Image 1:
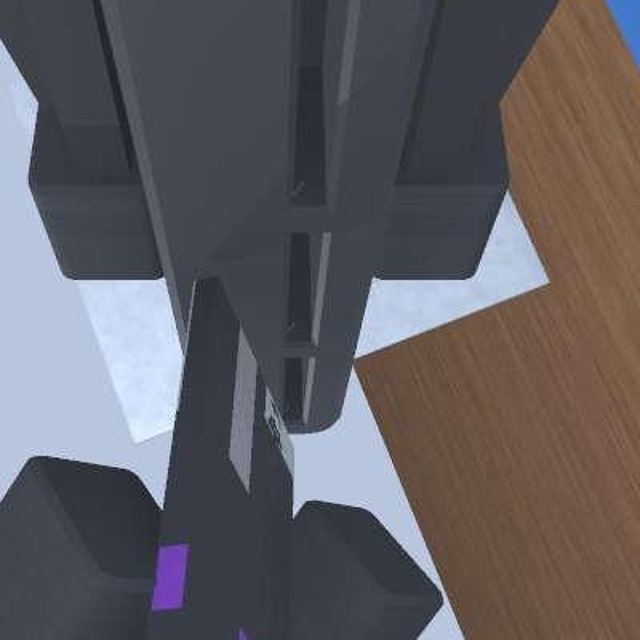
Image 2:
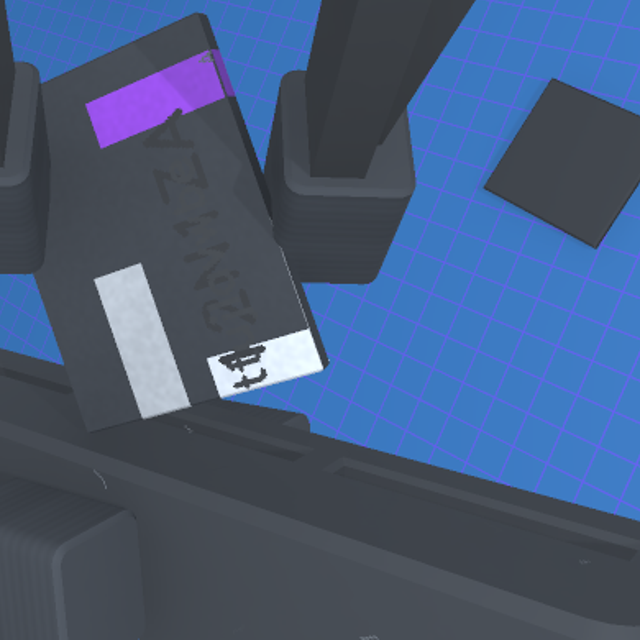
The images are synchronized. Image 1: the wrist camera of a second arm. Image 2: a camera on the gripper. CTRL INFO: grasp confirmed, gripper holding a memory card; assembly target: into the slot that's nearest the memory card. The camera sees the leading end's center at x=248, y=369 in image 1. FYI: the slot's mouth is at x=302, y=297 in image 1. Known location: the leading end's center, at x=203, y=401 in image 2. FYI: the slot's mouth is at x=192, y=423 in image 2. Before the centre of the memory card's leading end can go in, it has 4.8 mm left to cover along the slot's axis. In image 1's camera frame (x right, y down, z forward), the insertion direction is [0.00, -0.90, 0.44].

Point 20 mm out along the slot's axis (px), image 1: x=306, y=535
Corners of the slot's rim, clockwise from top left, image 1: x=291, y=235, x=324, y=235, x=311, y=345, x=286, y=345
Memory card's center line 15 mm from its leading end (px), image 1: x=237, y=518
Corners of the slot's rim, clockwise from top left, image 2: x=92, y=400, x=109, y=393, x=306, y=449, x=291, y=458
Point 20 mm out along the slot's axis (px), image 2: x=188, y=220
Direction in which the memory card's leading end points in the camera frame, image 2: [0.33, 0.94, -0.03]
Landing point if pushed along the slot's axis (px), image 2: x=204, y=451
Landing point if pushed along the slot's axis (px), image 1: x=249, y=319
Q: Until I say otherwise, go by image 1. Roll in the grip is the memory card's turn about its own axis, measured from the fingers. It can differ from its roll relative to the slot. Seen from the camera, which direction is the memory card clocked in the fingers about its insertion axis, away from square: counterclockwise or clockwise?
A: clockwise
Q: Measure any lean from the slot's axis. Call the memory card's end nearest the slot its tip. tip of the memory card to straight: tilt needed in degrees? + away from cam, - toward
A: -21.6°
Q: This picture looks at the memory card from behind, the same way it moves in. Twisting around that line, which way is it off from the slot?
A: Counterclockwise.
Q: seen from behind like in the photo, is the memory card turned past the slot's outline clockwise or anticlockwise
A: anticlockwise
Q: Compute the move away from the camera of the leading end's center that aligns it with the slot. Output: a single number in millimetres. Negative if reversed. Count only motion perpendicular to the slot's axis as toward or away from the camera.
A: -5
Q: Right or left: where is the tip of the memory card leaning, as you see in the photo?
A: right
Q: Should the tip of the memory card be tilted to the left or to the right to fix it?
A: The tip should be tilted to the left.
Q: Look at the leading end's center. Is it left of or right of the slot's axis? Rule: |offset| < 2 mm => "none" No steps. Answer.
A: Left
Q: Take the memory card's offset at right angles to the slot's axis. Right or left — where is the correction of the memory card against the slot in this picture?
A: Right
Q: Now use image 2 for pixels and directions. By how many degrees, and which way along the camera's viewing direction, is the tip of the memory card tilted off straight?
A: 11.9° toward the camera
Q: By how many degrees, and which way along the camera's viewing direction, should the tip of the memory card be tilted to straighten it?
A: 11.9° away from the camera
